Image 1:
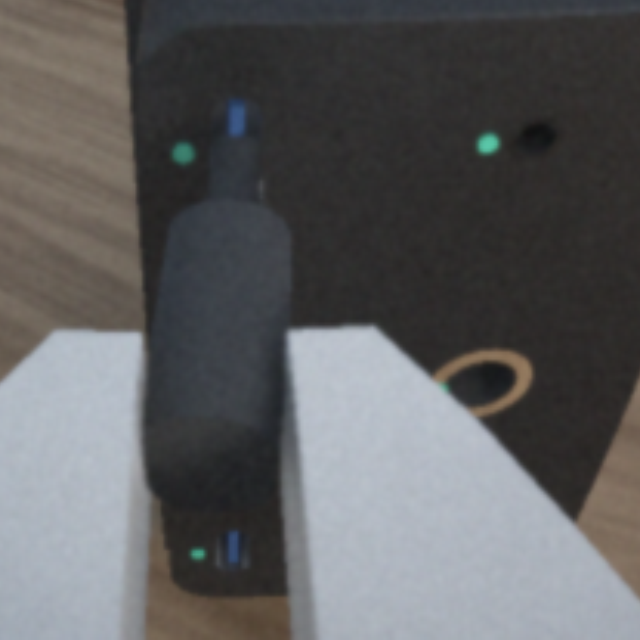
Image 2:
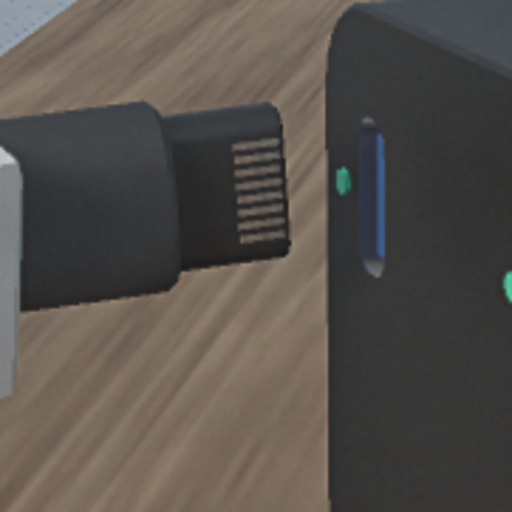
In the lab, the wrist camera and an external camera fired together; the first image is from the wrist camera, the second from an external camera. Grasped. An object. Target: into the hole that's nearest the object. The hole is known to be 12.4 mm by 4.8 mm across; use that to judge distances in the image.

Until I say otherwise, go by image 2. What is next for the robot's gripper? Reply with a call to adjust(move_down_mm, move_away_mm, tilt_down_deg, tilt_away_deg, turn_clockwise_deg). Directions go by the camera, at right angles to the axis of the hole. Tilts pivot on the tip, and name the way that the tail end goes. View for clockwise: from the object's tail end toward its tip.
adjust(2.1, 0.5, -2, -6, 0)
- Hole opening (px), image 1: (236, 151)
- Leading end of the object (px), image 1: (237, 183)
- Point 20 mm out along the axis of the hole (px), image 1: (243, 299)
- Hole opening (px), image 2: (371, 197)
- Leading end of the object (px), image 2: (279, 179)
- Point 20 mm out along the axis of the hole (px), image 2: (125, 223)
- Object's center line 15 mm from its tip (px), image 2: (88, 205)
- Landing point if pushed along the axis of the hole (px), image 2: (370, 169)
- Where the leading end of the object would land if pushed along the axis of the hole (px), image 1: (235, 133)
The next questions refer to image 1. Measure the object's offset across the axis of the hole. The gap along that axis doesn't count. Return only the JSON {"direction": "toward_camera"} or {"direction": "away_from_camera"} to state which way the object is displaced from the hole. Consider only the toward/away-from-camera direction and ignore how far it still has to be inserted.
{"direction": "toward_camera"}
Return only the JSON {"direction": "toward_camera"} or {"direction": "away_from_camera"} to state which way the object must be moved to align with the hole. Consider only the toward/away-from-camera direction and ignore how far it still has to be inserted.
{"direction": "away_from_camera"}
